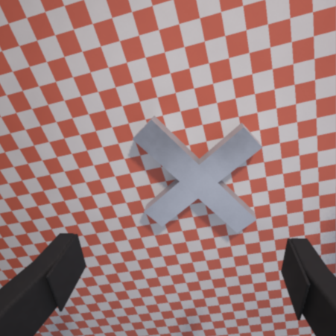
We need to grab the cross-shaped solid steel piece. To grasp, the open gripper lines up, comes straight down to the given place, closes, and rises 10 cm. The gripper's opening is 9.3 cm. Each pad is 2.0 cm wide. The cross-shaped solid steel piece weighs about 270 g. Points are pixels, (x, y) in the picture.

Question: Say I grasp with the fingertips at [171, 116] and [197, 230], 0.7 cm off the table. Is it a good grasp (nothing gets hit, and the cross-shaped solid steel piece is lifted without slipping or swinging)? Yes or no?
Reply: Yes
